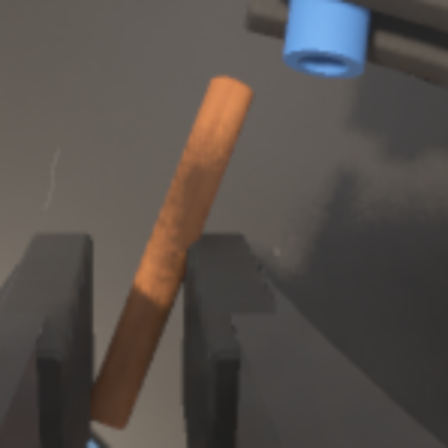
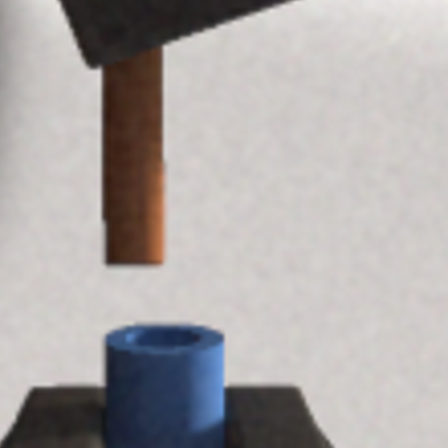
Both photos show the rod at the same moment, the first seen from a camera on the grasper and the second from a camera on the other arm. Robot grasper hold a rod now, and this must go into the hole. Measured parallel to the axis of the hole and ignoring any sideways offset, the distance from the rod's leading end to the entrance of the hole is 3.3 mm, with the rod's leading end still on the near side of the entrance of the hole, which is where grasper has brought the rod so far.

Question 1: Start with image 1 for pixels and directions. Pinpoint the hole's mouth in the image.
[323, 64]
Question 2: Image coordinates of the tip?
[233, 84]
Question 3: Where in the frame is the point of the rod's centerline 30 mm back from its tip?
[130, 354]
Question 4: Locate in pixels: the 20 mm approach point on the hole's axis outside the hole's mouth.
[297, 253]
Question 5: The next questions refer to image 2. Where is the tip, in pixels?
[134, 266]
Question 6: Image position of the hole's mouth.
[164, 337]
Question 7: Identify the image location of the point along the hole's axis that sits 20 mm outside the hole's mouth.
[163, 48]
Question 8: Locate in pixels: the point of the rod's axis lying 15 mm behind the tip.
[131, 71]
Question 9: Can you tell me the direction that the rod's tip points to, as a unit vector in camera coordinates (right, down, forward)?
[0.01, 0.98, 0.18]
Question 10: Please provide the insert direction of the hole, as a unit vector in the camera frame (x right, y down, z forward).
[0.00, 0.93, 0.37]
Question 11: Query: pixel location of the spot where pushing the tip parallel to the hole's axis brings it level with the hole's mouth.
[134, 308]
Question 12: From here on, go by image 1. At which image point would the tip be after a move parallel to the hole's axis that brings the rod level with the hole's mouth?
[238, 55]
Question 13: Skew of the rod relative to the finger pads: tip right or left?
Right
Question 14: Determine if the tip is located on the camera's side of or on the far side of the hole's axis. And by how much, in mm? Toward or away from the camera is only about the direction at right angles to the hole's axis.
Far side, 1.3 mm
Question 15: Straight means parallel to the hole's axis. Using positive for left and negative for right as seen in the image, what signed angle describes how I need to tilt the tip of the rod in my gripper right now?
12°
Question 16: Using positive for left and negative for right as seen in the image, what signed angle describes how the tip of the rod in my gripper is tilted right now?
-12°
